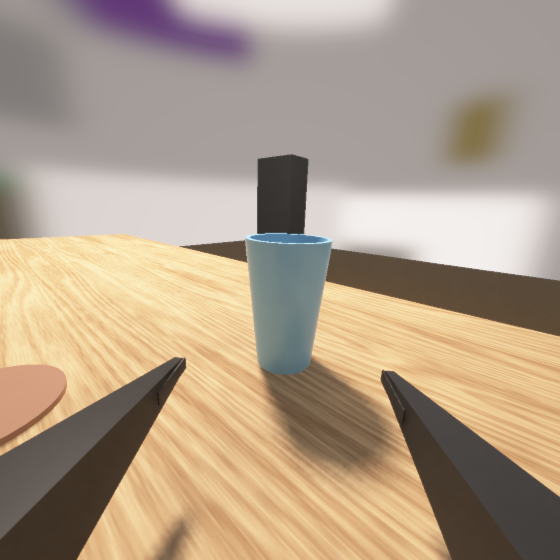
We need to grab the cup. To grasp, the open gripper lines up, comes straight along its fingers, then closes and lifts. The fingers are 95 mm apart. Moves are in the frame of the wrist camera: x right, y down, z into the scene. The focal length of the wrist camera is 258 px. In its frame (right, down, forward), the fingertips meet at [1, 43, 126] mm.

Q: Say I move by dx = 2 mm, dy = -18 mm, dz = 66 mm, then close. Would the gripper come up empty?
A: Yes.
